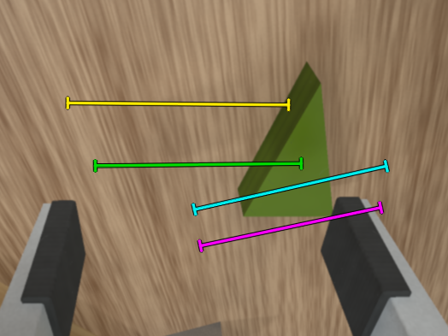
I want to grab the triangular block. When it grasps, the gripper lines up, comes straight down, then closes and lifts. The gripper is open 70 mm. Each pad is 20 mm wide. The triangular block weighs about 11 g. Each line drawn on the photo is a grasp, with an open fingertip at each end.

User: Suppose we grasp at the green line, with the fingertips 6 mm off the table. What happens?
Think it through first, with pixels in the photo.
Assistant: Open fingertips: [95, 165] and [301, 163]
Way in: a finger hits the triangular block at [319, 201].
Answer: A finger hits the triangular block on the way in.
